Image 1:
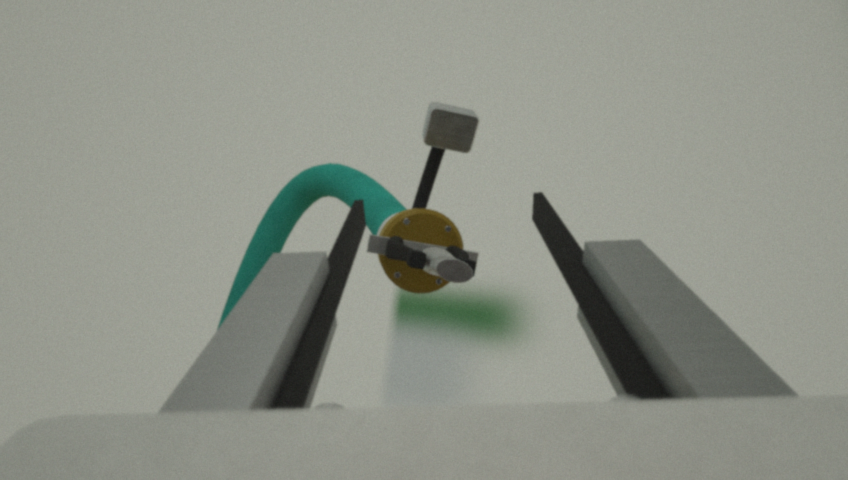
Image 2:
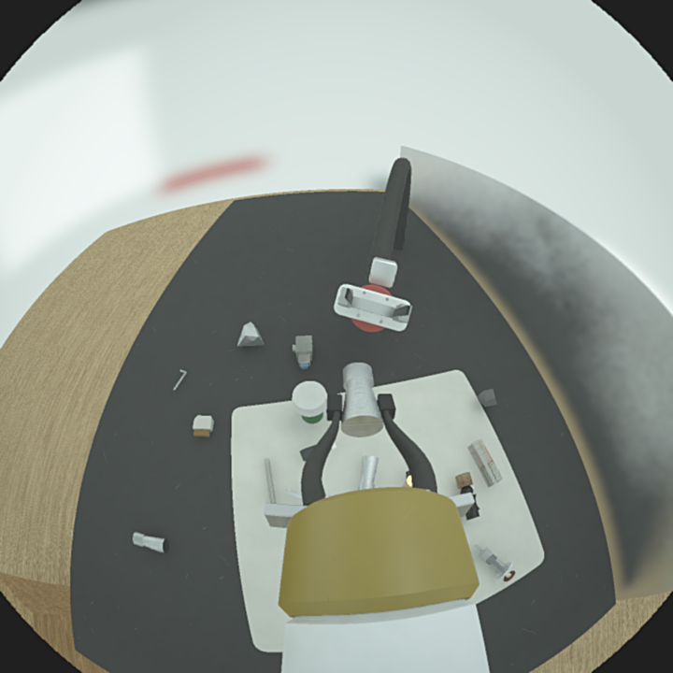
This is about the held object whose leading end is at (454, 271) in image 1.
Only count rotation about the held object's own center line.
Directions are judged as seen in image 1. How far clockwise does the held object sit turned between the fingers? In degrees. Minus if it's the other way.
+4.9

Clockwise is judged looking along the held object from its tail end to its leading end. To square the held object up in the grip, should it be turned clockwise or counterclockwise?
clockwise

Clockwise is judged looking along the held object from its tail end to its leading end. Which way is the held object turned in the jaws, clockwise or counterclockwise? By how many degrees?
counterclockwise, 4.9°
